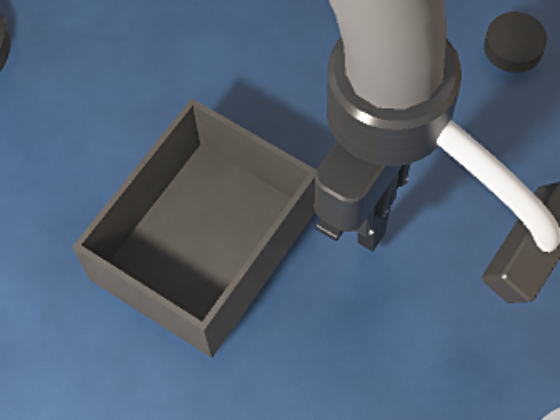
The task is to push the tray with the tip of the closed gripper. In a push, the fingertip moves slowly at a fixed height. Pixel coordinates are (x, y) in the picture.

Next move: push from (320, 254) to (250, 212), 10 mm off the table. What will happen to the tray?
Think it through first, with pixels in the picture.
In the picture, it goes mostly left.
The center of mass is at (202, 230). Projected to the push's height, it's at (204, 237).
The push's line passes above the center of mass.
Pushing left, above the center of mass, turns it counterclockwise.
Answer: It slides, and turns counterclockwise by about 15° (seen from above).
